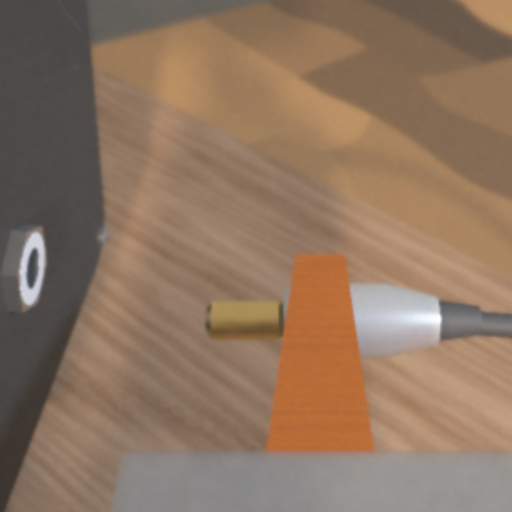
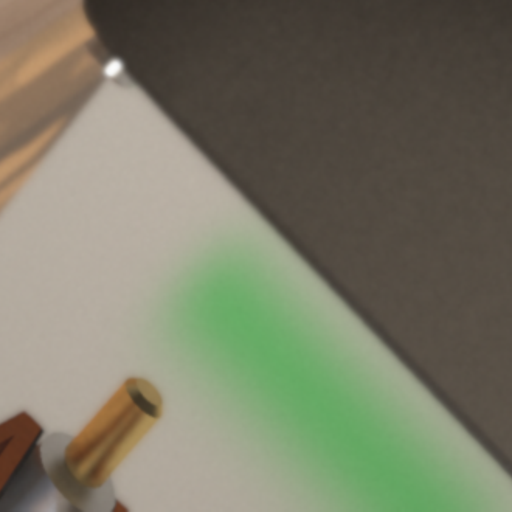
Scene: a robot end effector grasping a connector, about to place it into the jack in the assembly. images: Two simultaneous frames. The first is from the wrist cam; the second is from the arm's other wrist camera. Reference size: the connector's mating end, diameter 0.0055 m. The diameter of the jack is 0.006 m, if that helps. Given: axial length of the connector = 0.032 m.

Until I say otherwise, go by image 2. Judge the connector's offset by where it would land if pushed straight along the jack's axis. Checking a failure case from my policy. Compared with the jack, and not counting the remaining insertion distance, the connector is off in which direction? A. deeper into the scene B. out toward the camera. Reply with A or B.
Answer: B

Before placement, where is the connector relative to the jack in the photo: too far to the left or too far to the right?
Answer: It's too far to the left.

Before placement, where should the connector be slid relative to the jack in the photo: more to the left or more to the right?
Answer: It should be slid more to the right.
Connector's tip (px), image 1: [207, 320]
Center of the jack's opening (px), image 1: [32, 268]
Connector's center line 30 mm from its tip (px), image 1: [419, 320]
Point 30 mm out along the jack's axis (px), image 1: [243, 282]
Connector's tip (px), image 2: [149, 391]
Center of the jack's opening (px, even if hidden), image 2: [342, 239]
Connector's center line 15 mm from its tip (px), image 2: [52, 501]
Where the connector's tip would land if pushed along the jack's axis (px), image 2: [318, 219]
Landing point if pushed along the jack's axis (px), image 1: [27, 308]

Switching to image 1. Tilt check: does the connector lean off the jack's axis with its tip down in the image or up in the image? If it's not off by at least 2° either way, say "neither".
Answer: Down

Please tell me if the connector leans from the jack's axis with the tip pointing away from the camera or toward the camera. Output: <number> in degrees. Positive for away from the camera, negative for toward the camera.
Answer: 1.0
